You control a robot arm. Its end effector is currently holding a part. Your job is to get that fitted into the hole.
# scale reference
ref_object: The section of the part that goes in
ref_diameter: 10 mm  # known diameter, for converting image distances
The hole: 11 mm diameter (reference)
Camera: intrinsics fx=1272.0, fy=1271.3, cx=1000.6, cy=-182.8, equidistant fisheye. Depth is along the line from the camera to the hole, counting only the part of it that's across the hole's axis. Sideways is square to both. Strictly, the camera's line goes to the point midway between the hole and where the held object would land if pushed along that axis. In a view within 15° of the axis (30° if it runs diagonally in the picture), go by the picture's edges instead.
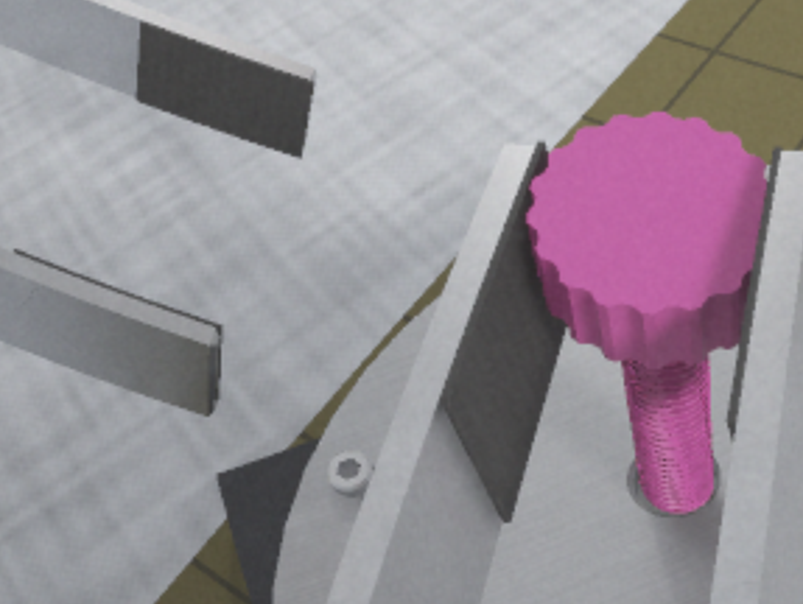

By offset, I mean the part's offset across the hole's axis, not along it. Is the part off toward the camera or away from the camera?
toward the camera
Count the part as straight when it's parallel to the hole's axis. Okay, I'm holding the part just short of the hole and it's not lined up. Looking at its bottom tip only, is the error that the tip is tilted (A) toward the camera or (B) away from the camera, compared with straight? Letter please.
B
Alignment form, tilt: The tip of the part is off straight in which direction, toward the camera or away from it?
The tip is off straight by 8° away from the camera.
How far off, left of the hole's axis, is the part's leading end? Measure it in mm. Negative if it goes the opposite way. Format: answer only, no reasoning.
-0.3
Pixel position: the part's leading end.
[677, 481]
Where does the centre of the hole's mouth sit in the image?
[673, 478]
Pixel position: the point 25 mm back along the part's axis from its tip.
[668, 392]
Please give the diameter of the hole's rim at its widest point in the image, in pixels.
82
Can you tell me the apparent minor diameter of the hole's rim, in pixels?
68
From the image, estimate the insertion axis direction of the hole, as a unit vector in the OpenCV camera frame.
[-0.04, 0.88, 0.48]
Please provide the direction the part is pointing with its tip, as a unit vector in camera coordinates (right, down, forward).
[-0.16, 0.81, 0.56]
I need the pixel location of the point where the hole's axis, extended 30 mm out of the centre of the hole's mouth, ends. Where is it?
[636, 343]
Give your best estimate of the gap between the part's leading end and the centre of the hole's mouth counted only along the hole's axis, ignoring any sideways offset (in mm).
0.8
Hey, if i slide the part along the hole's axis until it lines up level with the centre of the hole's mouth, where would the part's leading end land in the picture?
[678, 485]
